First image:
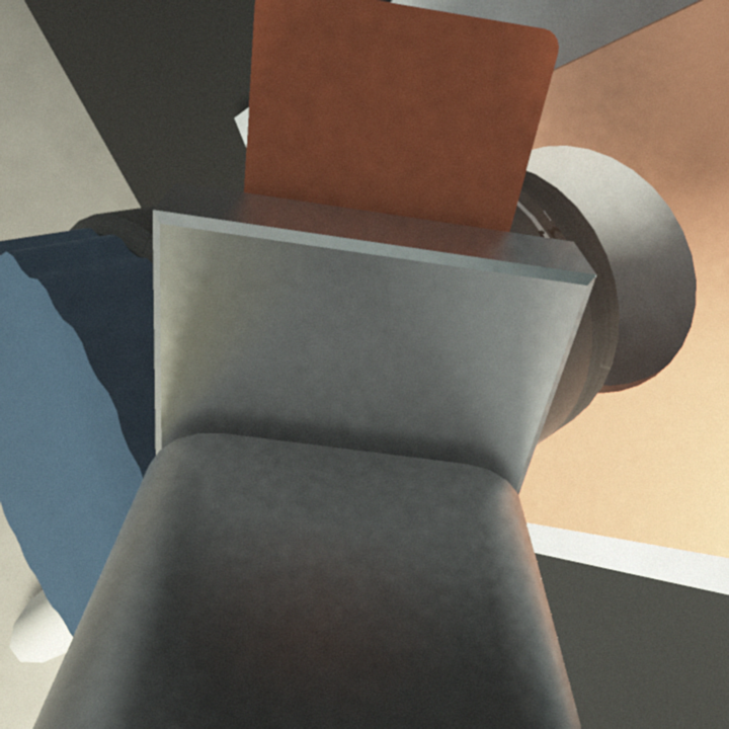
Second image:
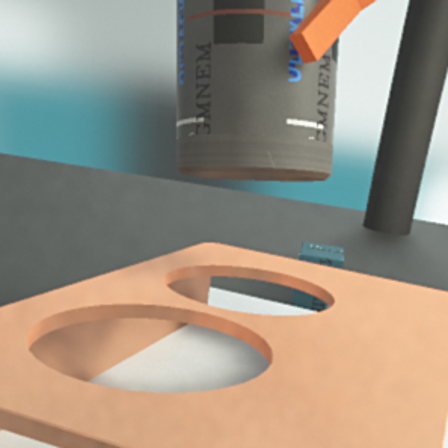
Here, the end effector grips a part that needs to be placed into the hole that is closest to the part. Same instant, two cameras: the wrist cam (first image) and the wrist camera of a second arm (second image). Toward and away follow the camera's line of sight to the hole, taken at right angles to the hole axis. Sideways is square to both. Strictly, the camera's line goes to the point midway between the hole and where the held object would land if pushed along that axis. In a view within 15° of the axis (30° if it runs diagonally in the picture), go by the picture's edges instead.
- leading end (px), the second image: (254, 177)
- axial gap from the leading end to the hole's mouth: 0.041 m
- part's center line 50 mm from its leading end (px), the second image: (258, 38)
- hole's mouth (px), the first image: (564, 277)
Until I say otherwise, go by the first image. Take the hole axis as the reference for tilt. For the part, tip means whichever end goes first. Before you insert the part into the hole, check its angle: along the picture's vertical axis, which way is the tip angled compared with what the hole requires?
Down
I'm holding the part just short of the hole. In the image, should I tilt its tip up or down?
Up
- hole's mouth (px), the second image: (250, 287)
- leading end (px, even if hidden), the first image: (488, 304)
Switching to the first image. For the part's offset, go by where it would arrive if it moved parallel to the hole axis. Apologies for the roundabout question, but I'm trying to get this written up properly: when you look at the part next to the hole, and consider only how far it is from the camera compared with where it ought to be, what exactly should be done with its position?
Move it farther from the camera
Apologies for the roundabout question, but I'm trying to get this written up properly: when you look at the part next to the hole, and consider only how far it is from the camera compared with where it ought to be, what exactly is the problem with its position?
It's too close to the camera
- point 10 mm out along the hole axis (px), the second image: (253, 263)
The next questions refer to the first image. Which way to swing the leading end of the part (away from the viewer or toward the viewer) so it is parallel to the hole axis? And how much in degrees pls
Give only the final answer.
toward, 8°
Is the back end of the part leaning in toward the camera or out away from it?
toward
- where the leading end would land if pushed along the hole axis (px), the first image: (588, 244)
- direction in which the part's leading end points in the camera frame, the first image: [0.70, -0.28, 0.66]
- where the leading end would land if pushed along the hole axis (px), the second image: (242, 279)
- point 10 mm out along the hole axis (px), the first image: (543, 291)
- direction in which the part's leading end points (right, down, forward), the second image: [-0.04, 0.97, 0.24]
